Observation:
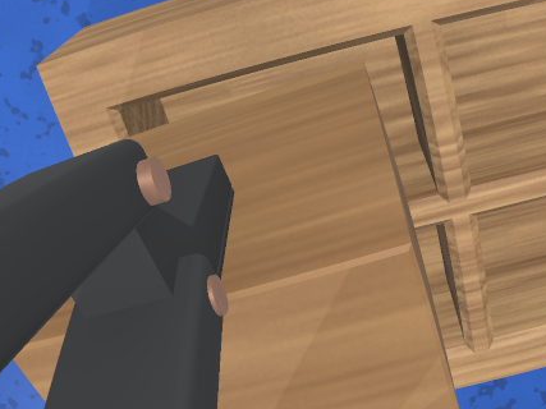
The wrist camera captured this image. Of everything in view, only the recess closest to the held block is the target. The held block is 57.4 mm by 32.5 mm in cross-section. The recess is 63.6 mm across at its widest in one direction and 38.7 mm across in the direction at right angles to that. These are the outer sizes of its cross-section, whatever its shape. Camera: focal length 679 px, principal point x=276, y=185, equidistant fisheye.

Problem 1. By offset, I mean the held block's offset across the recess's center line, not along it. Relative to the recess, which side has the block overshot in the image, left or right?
Left

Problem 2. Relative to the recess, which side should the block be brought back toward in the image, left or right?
Right

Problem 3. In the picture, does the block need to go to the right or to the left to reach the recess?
It needs to go to the right.

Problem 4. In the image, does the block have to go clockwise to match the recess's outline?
Yes.

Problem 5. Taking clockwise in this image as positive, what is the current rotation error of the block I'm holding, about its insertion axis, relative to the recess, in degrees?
-3.6°

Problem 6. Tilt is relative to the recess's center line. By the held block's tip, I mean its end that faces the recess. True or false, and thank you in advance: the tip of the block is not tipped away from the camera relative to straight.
True

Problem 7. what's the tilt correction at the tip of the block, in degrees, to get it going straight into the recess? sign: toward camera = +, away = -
-2.6°

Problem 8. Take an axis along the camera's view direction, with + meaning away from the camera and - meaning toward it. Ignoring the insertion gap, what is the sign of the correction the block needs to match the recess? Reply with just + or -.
-

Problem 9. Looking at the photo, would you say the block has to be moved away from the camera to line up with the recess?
No
